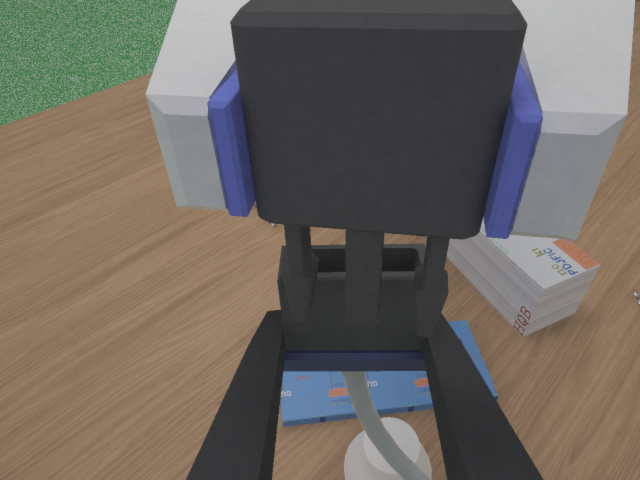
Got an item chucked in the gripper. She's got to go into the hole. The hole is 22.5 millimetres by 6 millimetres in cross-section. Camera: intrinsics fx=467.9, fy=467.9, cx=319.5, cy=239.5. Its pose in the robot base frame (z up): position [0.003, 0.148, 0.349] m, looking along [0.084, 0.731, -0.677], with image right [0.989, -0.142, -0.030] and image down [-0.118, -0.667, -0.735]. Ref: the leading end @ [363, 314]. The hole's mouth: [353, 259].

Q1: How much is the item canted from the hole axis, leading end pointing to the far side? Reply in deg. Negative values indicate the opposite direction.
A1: 0

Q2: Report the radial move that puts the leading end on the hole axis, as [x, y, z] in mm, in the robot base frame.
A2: [1.4, 14.0, -0.8]

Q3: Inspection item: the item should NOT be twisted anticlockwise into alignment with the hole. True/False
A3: False

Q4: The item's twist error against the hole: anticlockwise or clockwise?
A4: The twist error is clockwise.

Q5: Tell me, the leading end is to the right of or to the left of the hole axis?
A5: Right

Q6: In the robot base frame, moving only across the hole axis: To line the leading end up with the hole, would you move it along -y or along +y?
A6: +y

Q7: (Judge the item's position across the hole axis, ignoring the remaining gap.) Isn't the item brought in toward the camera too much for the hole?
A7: Yes

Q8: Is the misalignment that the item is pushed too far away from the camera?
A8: No

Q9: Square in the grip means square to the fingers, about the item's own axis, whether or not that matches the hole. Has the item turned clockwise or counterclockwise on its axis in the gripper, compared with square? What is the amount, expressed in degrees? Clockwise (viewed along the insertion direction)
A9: 0 degrees

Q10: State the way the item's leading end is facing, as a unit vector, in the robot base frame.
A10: [-0.01, -0.06, -1.00]

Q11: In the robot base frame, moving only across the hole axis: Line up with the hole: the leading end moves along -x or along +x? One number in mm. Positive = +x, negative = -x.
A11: 1.4
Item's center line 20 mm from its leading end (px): [367, 200]
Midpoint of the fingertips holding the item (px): [363, 175]
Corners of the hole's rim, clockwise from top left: [289, 249], [417, 247], [422, 271], [286, 272]
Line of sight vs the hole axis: 48 degrees
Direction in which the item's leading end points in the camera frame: [0.03, 0.78, 0.63]
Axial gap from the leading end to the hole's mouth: 1.9 mm
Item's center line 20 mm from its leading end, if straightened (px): [367, 200]
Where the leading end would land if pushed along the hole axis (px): [362, 323]
